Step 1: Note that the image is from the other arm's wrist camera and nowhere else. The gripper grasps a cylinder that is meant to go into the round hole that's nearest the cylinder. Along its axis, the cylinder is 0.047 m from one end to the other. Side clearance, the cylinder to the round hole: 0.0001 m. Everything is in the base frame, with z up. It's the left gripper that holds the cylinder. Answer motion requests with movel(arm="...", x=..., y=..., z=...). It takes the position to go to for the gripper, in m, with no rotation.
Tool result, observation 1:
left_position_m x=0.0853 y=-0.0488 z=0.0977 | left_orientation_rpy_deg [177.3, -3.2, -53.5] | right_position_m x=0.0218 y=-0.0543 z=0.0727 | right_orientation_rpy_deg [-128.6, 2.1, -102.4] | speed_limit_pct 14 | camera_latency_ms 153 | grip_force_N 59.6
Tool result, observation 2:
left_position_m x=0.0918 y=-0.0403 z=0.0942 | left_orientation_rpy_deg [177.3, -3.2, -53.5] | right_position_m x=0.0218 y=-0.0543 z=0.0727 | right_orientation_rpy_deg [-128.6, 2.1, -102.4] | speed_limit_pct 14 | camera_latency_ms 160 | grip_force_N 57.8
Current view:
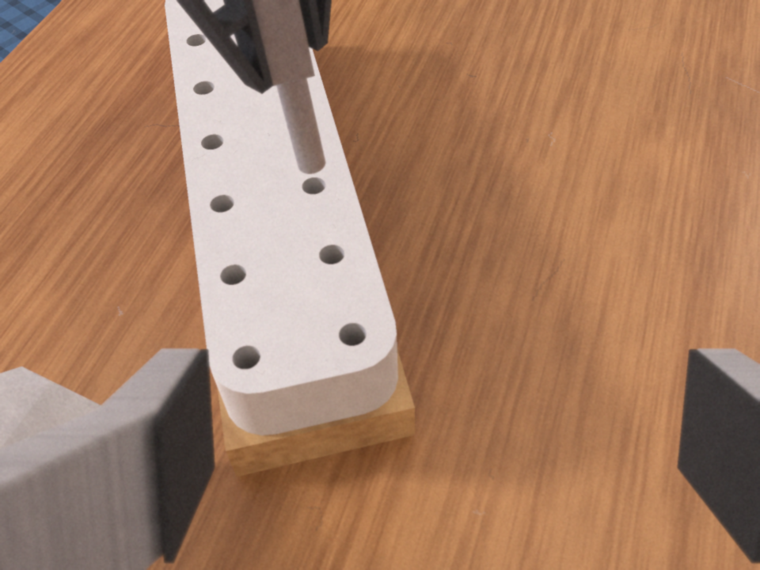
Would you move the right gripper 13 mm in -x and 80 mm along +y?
movel(arm="right", x=0.0088, y=0.0257, z=0.0727)

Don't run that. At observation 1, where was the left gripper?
x=0.0853 y=-0.0488 z=0.0977
